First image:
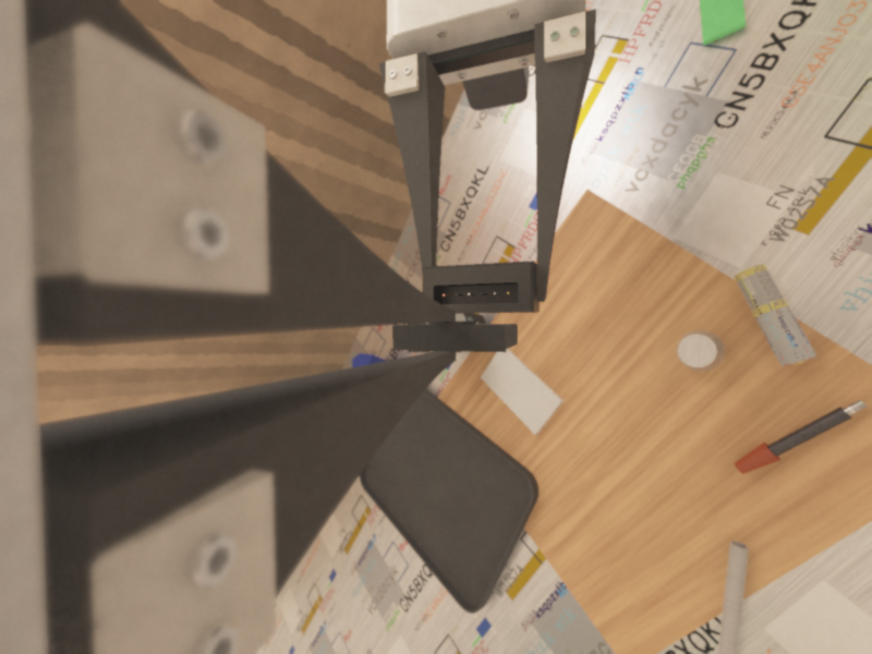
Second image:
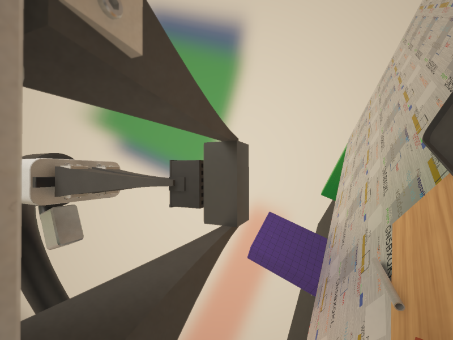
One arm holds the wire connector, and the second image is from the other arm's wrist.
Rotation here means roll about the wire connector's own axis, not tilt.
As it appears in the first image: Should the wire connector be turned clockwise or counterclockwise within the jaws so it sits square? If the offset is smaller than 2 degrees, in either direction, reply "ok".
ok
